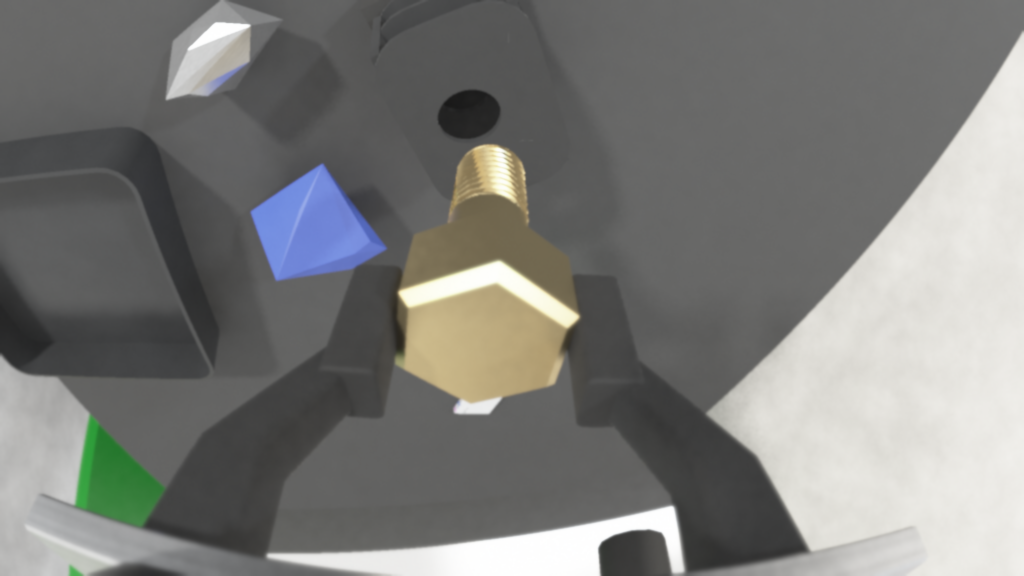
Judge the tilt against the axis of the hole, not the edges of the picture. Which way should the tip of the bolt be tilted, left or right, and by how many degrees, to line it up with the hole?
Left, 8 degrees

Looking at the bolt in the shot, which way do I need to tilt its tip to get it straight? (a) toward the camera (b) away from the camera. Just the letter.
a

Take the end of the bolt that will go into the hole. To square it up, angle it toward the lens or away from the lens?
Toward the lens

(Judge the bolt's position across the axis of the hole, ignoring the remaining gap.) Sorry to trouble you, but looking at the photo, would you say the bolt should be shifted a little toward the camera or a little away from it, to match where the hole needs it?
toward

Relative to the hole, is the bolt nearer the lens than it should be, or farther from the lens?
Farther

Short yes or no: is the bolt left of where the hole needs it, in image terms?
No
